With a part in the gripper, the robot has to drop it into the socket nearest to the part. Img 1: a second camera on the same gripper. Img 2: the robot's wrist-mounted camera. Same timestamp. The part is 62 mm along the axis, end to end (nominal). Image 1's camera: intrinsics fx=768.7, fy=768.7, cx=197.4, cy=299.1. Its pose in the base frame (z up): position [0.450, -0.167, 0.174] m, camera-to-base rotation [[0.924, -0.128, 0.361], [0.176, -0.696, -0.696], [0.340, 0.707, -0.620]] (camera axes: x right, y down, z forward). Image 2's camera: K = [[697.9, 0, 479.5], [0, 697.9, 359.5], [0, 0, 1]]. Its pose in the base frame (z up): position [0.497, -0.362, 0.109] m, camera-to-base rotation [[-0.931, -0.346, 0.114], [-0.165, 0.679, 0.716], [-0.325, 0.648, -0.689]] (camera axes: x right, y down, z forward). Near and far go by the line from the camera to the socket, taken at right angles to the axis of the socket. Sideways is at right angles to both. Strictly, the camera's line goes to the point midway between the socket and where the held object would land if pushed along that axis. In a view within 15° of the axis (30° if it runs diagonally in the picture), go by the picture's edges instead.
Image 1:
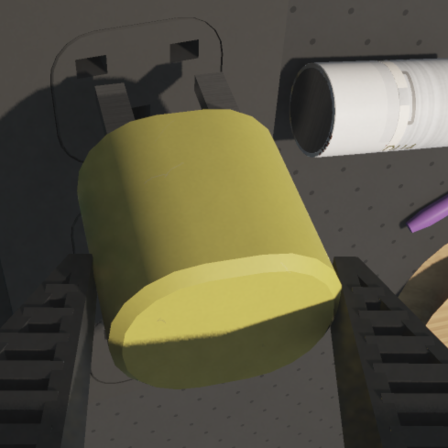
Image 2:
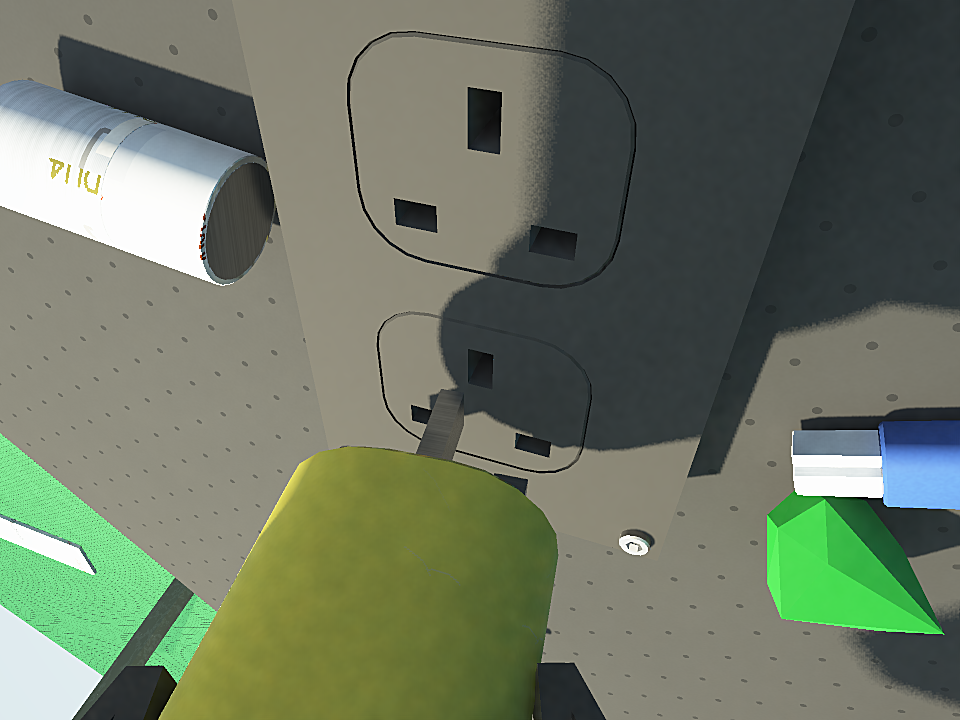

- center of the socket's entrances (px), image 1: (140, 95)
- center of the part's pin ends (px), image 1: (159, 120)
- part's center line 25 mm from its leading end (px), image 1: (183, 194)
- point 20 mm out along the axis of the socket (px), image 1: (166, 144)
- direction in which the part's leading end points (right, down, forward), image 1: [-0.23, -0.76, 0.61]
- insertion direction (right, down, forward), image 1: [-0.34, -0.71, 0.62]
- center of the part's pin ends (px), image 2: (453, 435)
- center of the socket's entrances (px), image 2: (479, 397)
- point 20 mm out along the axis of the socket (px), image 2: (441, 478)
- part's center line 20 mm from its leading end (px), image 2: (422, 526)
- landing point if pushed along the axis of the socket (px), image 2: (473, 395)
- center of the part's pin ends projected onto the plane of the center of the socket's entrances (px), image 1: (145, 95)
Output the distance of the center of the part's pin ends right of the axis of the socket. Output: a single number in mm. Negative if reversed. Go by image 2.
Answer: -1
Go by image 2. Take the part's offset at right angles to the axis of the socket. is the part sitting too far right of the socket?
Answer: no
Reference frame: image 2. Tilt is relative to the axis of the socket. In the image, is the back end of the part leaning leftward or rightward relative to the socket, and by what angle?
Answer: Rightward, 5.2°
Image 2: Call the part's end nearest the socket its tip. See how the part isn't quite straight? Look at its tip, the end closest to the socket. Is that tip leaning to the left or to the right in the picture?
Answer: Left
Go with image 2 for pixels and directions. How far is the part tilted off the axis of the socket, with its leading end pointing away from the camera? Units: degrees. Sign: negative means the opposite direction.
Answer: 4.3
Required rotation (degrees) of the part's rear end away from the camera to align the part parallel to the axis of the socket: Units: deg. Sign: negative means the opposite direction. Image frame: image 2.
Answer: 4.3
